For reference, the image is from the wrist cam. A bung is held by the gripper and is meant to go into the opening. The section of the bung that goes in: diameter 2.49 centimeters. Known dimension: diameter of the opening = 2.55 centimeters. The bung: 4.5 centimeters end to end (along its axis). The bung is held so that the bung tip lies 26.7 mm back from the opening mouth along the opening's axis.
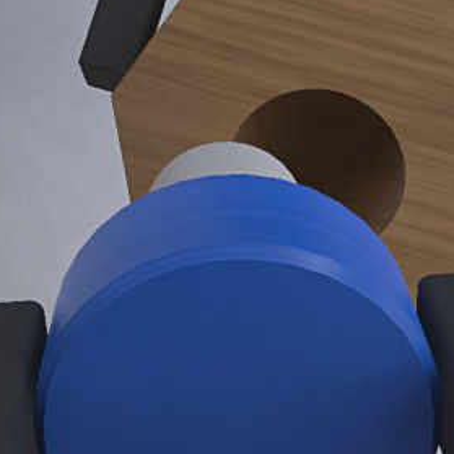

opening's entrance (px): (314,176)
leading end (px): (224,216)
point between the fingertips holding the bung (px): (232,341)
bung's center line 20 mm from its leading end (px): (229,294)
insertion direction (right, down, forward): [0.16, -0.35, 0.92]
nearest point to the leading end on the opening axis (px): (299,245)
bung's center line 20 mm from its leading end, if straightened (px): (197,283)
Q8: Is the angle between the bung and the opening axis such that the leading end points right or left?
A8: left
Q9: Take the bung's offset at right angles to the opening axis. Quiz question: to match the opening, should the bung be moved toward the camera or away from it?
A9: Away from it
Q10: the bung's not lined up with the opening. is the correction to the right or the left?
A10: to the right
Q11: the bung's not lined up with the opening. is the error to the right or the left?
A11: to the left
